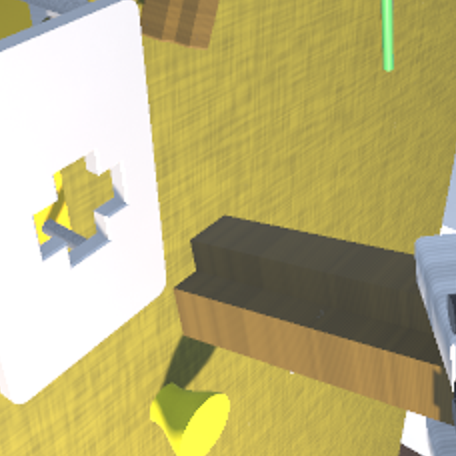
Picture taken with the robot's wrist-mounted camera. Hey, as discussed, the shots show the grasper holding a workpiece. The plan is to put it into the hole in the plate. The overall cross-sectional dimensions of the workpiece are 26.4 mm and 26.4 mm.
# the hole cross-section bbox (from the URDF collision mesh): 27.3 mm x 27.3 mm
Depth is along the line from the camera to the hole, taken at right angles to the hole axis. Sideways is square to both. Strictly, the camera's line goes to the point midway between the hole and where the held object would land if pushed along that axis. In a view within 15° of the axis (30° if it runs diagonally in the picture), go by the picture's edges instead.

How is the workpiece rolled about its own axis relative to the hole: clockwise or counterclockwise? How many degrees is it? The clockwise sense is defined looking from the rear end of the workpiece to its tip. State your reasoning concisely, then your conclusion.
Across its tip, its midline runs from (205, 229) to (223, 325)
Matched to the hole, that would run from (202, 231) to (225, 323)
So it's rolled about 4° clockwise
Answer: Clockwise, 4°

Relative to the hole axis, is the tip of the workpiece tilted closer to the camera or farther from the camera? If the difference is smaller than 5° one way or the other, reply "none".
Farther

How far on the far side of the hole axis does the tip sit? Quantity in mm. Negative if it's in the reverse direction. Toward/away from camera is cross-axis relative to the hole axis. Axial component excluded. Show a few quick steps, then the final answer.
Tip at (214, 279), hole at (84, 209)
Gap along the axis ≈ 40.5 mm
Pushed straight in, it lands at (87, 212)
Its miss has a component of 4.6 px farther from the camera
Scale that way ≈ 2.71 px/mm
Offset = 4.6 / 2.71 = 1.7 mm
Answer: 1.7
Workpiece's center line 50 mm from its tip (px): (426, 337)
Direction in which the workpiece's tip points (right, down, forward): [-0.81, -0.14, 0.57]
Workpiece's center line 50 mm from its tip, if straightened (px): (419, 386)
